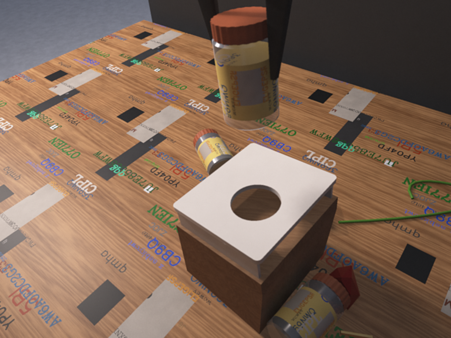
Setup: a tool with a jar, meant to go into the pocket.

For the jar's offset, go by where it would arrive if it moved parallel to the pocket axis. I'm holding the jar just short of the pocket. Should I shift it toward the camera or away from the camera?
I should shift it toward the camera.
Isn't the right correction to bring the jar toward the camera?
Yes
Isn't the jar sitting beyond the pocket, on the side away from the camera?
Yes
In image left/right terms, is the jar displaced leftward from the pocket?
No
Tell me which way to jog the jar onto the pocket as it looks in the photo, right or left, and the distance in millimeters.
Left, 5 millimeters
